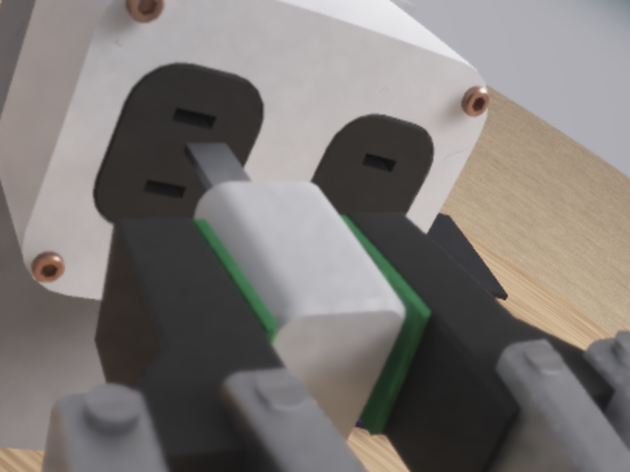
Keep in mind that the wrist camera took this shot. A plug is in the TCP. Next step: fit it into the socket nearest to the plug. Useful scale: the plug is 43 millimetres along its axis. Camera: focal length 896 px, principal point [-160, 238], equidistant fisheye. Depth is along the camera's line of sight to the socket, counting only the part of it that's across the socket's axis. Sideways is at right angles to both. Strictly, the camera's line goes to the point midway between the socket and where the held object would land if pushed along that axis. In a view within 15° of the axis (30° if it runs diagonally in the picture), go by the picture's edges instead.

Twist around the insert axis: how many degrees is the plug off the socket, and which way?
11.6°, counterclockwise
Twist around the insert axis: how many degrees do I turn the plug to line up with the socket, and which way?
11.6°, clockwise
